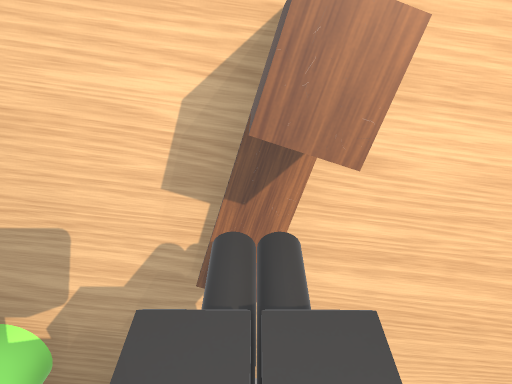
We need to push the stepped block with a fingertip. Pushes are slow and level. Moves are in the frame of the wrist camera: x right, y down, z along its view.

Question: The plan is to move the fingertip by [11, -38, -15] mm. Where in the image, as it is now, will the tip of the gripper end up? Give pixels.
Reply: [295, 129]

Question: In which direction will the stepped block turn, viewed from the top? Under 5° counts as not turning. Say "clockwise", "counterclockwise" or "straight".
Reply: straight
